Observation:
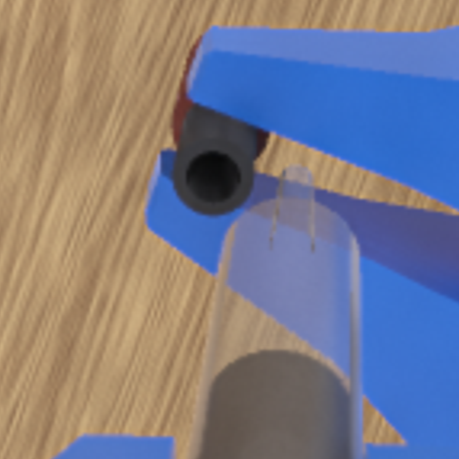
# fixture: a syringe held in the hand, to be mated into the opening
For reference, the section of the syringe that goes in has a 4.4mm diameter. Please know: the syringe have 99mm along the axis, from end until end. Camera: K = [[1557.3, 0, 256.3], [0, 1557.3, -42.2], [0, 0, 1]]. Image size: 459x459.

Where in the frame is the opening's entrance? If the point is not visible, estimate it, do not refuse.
(213, 177)
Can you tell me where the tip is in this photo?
(296, 179)
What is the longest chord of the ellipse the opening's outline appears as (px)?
55 px
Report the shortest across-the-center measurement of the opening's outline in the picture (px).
52 px
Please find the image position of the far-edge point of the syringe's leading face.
(295, 194)
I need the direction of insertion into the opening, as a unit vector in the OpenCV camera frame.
[0.02, -0.19, 0.98]
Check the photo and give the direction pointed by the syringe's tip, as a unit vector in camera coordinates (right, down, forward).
[0.06, -0.28, 0.96]
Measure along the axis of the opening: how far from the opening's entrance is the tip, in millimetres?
1.2 mm
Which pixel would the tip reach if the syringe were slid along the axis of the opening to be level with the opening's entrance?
(296, 175)
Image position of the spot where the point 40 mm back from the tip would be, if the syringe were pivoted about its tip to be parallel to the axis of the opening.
(298, 342)
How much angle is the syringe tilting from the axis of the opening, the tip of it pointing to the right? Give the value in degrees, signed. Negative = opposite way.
+2
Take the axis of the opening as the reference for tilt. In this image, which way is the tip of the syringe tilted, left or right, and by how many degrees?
Right, 2 degrees
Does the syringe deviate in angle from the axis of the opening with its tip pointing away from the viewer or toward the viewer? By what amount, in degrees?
toward, 5 deg
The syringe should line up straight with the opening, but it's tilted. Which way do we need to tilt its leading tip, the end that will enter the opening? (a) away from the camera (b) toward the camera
a
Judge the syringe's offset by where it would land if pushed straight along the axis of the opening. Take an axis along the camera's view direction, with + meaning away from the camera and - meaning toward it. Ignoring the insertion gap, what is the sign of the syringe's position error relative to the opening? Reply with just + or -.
-
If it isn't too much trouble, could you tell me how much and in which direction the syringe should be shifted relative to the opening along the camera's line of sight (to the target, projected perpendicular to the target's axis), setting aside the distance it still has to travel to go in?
0.8 mm away from the camera
